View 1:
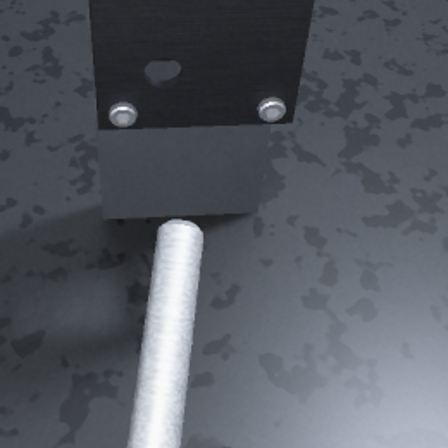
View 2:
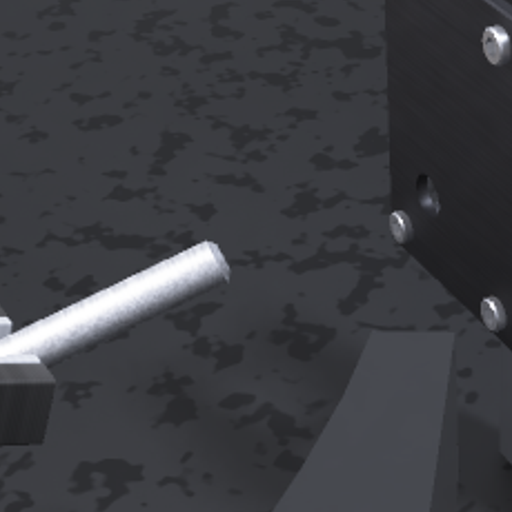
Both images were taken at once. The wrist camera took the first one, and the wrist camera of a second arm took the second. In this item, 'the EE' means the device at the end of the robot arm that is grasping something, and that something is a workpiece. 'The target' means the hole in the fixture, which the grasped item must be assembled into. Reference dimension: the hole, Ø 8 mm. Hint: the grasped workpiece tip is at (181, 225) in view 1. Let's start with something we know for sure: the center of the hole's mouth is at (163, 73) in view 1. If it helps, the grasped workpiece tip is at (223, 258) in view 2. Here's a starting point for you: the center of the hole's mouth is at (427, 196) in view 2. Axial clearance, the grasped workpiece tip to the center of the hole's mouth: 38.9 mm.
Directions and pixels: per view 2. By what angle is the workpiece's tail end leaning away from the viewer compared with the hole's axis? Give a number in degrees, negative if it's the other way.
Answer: 20

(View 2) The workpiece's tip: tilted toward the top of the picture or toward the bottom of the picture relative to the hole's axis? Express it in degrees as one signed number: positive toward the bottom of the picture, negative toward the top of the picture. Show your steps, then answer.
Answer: Tip at (223, 258)
30 mm back along its center line: (56, 338)
If it were straight, that would be at (47, 310)
The difference has a component of 30.3 px toward the bottom of the picture
At about 6.34 px/mm, that's 30.3 / 6.34 = 4.8 mm
Its tail end leans asin(4.8 / 30) = 9° that way, so its tip points toward the top of the picture
So: -9

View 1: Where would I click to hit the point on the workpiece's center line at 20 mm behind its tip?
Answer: (165, 350)

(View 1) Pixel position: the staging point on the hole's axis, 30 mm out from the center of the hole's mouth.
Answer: (173, 185)

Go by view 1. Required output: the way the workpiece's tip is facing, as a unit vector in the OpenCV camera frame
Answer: [0.12, -0.87, 0.47]

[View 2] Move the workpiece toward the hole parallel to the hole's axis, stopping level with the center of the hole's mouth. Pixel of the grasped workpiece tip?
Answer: (430, 197)

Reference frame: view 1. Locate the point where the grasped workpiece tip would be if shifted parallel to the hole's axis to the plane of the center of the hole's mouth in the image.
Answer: (167, 72)
